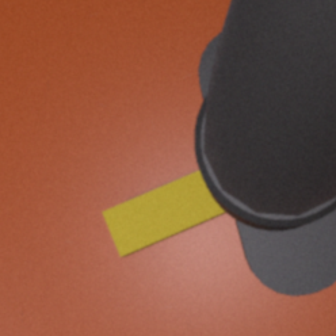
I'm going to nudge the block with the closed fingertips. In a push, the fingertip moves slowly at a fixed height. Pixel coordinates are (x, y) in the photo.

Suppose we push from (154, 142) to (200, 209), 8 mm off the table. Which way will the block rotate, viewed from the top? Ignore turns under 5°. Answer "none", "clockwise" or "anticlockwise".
clockwise
